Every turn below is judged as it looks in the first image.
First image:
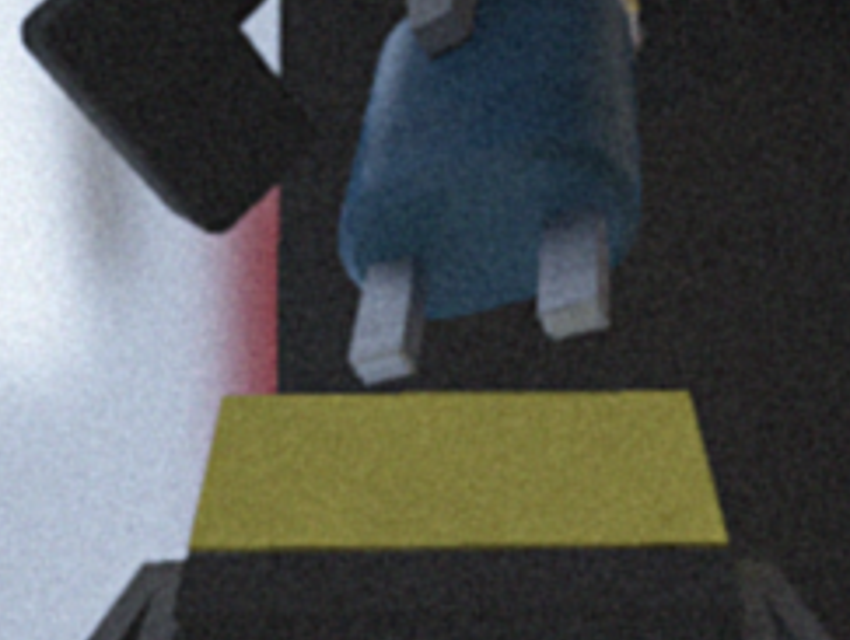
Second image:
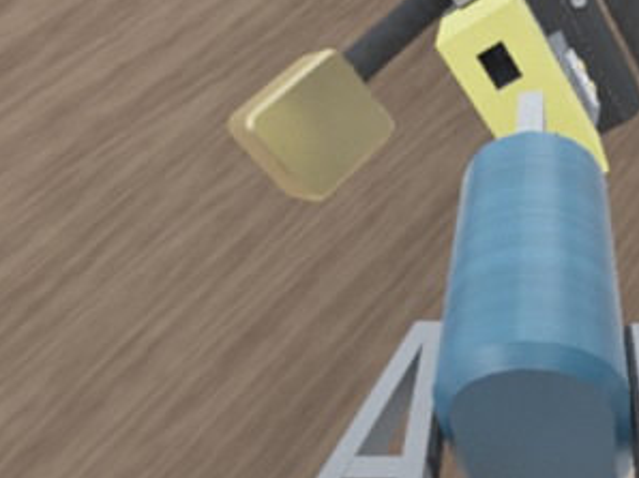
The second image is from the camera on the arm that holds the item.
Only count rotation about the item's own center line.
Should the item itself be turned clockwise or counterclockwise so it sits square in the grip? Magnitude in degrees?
Counterclockwise, 7°

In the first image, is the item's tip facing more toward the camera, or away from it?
Toward

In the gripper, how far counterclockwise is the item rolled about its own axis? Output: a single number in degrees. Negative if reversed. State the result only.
-7
